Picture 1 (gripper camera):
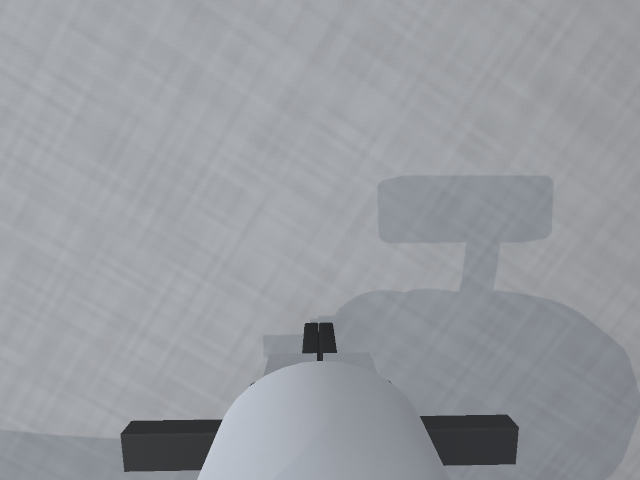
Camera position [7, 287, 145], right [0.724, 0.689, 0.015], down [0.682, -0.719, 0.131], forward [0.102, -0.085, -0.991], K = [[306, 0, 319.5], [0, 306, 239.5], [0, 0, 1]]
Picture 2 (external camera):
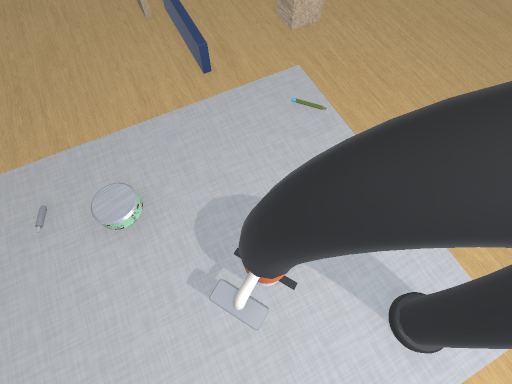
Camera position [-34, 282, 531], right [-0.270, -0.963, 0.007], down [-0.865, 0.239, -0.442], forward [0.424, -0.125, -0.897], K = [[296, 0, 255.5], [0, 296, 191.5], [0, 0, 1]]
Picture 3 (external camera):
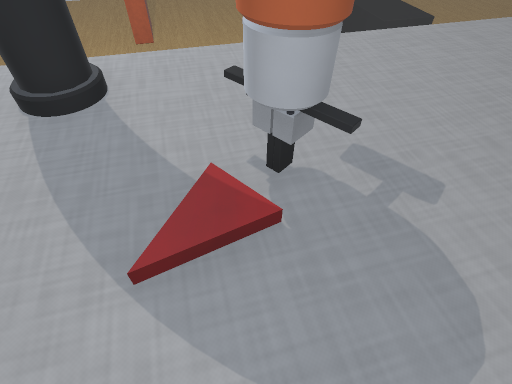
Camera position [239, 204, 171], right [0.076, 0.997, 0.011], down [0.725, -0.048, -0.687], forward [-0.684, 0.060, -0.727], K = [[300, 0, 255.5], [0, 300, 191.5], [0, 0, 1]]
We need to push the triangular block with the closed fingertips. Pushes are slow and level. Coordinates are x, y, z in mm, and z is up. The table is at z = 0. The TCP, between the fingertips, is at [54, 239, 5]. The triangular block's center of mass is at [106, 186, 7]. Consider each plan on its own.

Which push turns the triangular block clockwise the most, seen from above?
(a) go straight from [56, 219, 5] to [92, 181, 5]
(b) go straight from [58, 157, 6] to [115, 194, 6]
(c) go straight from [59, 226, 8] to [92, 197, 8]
(b)

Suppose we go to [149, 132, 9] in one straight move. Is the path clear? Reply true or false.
false

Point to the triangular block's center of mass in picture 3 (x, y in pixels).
[212, 215]
